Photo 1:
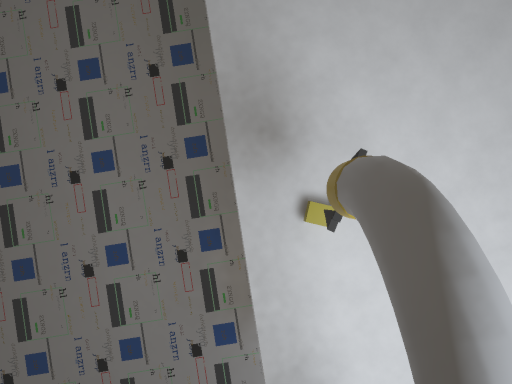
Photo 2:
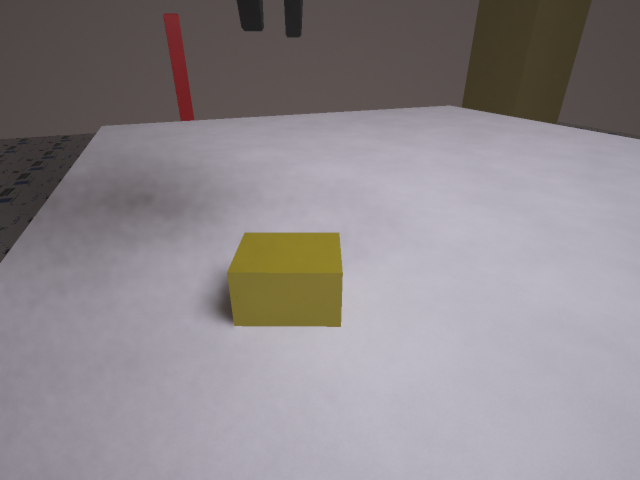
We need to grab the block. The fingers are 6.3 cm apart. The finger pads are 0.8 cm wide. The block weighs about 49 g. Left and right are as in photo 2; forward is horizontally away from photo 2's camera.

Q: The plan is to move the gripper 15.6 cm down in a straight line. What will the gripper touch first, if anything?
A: The block
